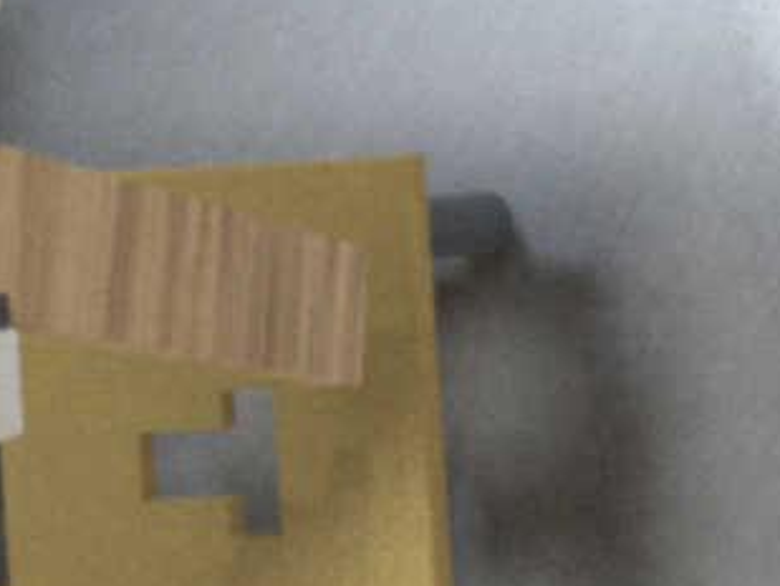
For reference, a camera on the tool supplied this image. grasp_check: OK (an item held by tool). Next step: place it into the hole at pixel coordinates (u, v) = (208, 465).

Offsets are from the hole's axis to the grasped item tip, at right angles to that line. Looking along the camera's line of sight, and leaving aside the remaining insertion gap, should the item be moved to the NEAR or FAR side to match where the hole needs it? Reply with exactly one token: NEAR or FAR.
FAR
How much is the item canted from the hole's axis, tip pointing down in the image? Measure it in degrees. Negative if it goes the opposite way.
12
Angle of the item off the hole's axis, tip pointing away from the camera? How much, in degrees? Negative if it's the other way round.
-1
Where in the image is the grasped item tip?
(301, 317)
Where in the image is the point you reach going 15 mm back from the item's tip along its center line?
(165, 287)
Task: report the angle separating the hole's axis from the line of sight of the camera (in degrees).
31
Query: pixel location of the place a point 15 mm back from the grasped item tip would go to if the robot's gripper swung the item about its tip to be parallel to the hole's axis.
(176, 338)
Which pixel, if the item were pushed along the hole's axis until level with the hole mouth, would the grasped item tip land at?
(358, 307)
